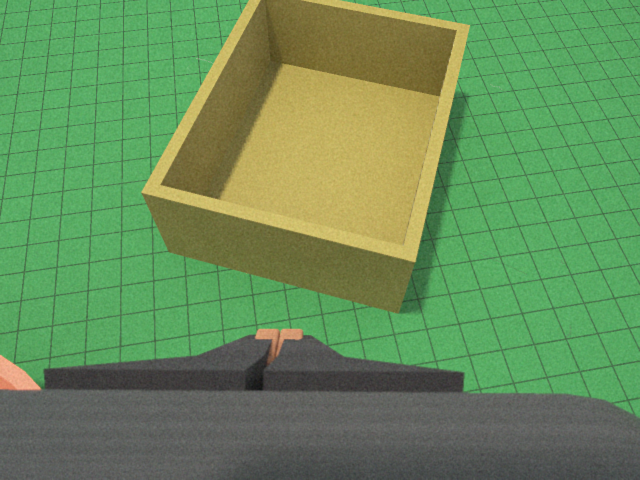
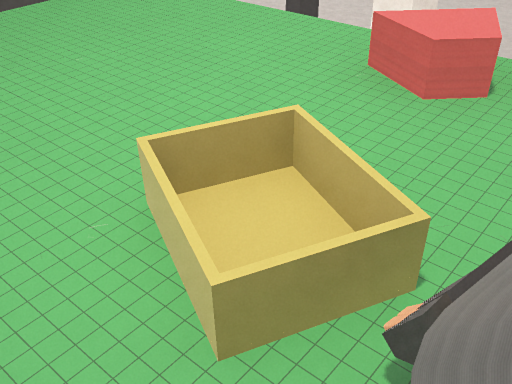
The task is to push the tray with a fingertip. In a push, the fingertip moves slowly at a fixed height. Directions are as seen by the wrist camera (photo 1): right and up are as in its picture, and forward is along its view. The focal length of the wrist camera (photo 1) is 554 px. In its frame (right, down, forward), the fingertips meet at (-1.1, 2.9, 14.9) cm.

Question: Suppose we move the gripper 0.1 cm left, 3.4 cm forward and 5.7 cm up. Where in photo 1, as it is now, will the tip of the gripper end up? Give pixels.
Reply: (285, 153)

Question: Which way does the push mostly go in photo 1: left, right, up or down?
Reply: up

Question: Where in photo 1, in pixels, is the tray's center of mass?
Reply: (322, 145)

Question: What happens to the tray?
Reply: It slides, and turns clockwise by about 5° (seen from above).

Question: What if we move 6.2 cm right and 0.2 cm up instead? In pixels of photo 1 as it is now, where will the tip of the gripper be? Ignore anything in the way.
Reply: (510, 339)

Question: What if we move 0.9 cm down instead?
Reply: (280, 378)

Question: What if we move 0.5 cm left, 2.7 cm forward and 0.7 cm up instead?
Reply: (270, 308)

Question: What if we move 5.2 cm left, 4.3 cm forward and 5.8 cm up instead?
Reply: (140, 156)
